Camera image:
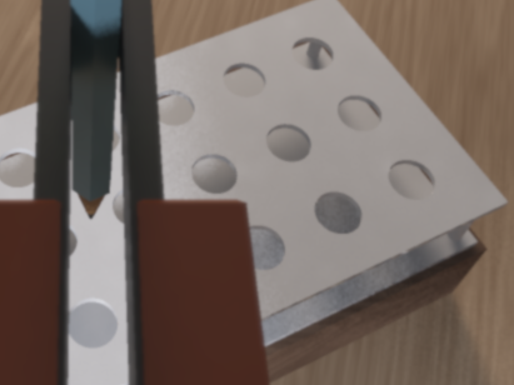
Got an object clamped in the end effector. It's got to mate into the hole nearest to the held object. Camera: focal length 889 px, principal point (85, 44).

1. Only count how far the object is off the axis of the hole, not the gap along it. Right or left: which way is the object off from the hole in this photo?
It's off to the left.
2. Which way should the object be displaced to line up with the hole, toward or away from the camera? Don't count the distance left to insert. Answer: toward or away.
away
